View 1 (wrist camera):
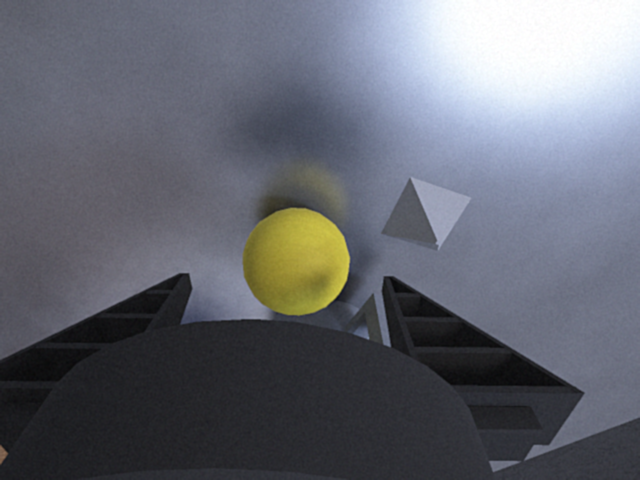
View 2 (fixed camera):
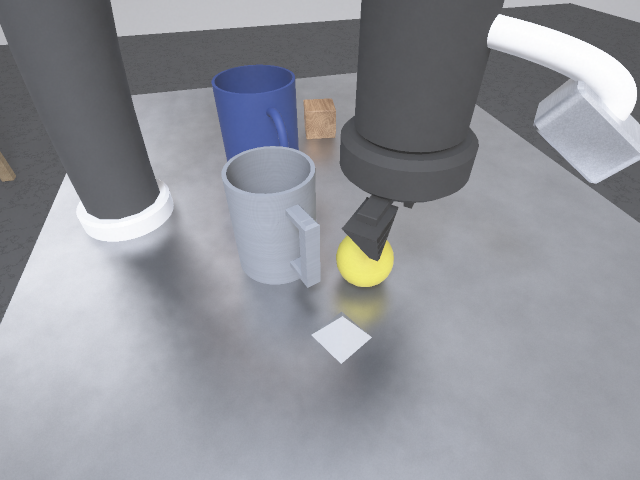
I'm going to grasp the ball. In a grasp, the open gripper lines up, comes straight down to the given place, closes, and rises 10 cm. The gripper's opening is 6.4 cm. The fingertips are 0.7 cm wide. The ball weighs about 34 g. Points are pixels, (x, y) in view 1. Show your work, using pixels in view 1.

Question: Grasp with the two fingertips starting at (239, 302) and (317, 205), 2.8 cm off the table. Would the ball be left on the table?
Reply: Way in: clear.
The fingers overlap it by 1.9 cm from their tips.
Width at the pads: 4.4 cm
Once gripped, the pads press on it about 20° from head-on.
Weight: about 34 g
Center of mass: (296, 261), 1.0 cm horizontally from the middle of where it's gripped
The pads can hold that.
Answer: No.
